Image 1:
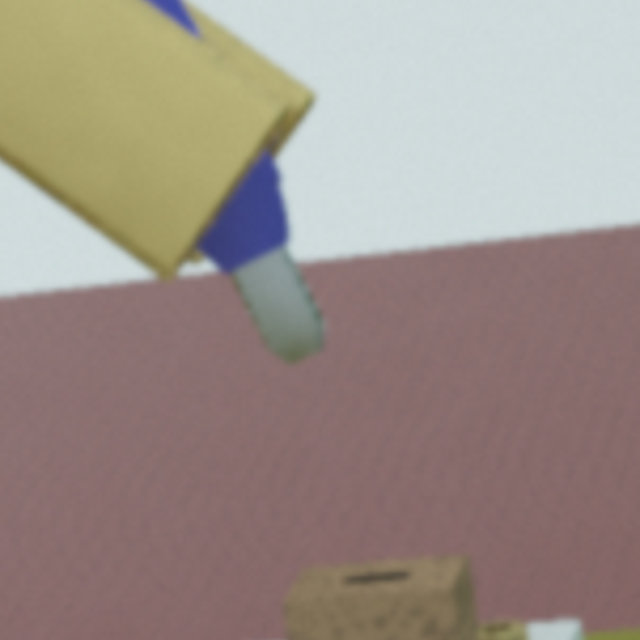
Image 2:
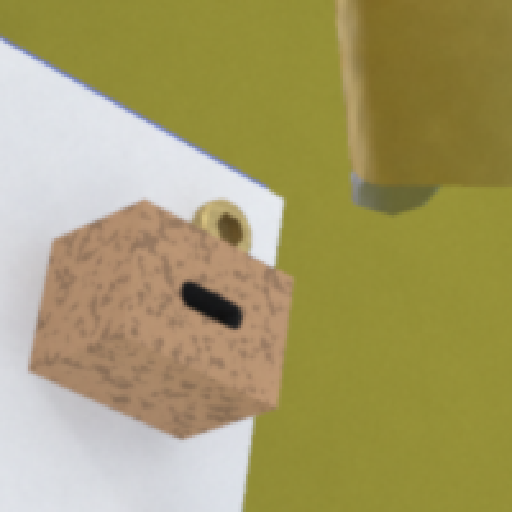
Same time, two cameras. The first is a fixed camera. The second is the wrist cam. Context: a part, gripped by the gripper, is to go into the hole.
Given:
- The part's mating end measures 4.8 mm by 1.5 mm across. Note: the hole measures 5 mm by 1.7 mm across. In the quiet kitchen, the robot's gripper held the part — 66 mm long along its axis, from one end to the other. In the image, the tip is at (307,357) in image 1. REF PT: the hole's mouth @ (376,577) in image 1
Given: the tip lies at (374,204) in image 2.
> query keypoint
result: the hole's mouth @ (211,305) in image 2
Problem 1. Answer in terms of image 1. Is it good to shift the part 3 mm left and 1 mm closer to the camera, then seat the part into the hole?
Not yet. That move goes the wrong way. Swing the part's tail end 19° right and 10° closer to the camera, pivoting on its tip. Shift the part 3 mm right and 1 mm closer to the camera. Then push it straight in.
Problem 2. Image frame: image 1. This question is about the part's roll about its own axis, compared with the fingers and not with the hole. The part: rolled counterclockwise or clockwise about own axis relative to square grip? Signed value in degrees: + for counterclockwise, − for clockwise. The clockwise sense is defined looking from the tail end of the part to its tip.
0
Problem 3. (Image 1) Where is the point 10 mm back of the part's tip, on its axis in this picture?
(246,237)
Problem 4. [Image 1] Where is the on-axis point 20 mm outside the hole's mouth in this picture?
(341,319)
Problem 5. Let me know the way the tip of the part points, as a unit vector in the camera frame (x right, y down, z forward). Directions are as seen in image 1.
[0.45, 0.89, 0.04]
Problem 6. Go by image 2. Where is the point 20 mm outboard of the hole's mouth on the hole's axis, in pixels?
(444,215)
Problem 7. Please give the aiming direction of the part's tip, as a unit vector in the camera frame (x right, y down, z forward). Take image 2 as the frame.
[-0.47, 0.47, 0.75]
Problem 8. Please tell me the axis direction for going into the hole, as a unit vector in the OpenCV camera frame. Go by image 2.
[-0.75, 0.26, 0.61]
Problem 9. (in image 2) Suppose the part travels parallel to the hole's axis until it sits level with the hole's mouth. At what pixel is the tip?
(175,284)
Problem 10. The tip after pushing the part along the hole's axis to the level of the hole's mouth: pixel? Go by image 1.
(337,580)
